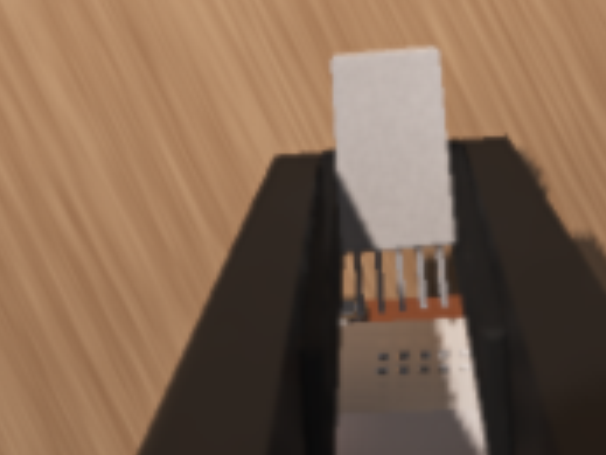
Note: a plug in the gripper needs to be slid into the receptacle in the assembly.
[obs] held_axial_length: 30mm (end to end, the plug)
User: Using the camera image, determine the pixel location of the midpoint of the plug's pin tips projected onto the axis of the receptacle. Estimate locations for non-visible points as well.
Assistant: (420, 305)

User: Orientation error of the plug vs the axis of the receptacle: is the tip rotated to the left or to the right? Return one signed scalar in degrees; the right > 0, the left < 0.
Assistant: 1

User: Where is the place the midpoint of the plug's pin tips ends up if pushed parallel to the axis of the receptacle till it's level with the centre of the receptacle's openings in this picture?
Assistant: (405, 363)

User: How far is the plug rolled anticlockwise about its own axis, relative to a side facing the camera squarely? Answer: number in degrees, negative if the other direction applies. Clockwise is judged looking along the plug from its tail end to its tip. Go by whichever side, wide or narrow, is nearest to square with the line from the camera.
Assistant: 0

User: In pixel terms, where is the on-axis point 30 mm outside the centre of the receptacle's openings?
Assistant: (409, 120)

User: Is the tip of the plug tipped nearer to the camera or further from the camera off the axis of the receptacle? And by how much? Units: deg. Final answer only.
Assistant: Nearer, 15°

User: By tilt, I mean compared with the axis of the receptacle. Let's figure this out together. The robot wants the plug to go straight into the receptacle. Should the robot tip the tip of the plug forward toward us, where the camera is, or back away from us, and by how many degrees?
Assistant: Back away from us, 15 degrees.

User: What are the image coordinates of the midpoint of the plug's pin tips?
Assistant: (402, 306)

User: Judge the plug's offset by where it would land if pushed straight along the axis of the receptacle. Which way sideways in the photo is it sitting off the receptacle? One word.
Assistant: left

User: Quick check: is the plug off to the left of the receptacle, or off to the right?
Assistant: It's off to the left.

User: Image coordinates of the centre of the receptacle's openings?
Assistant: (424, 361)

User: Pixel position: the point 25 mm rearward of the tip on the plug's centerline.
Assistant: (387, 91)
